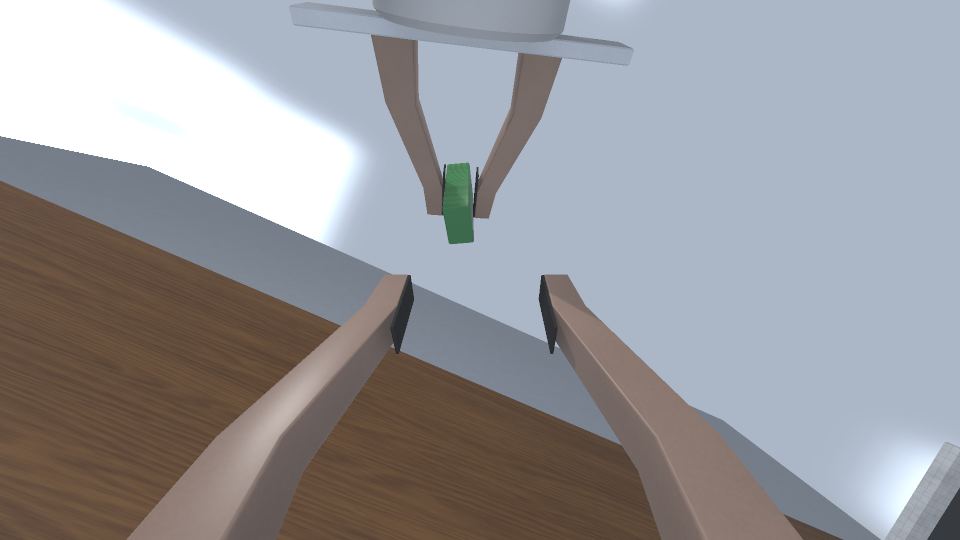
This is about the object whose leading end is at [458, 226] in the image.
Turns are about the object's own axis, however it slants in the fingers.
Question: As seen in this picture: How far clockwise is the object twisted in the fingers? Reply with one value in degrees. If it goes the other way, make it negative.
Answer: -10
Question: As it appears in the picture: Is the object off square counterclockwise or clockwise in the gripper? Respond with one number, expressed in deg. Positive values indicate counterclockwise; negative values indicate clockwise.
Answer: +10
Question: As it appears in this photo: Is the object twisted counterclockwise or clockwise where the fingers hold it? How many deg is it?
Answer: Counterclockwise, 10°
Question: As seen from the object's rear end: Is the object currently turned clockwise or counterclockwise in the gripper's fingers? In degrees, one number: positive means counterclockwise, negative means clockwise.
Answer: -10
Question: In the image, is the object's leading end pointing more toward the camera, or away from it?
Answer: Toward
